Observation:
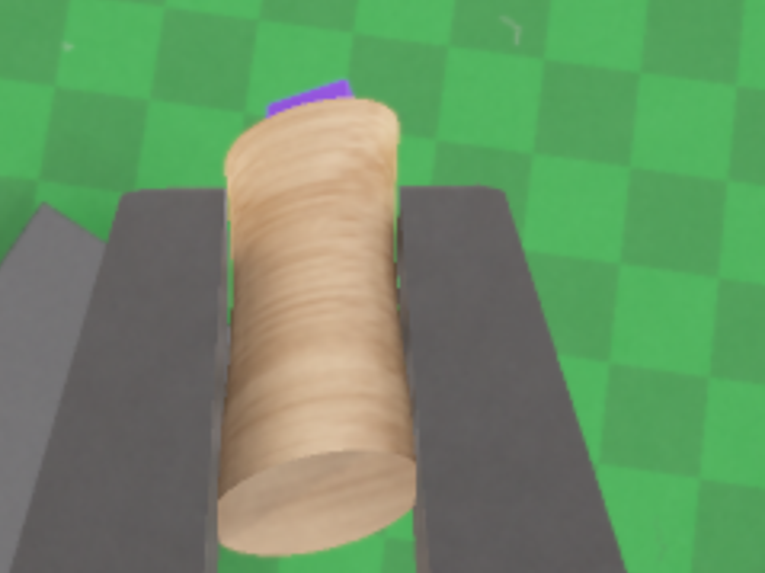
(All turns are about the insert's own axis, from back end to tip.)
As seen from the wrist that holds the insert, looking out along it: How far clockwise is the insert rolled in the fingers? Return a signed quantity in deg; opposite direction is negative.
-21
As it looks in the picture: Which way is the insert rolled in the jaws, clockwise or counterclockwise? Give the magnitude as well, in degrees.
21° counterclockwise
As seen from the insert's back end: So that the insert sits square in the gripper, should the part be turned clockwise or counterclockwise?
clockwise
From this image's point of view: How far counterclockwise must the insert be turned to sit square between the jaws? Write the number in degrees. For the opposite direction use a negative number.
-21
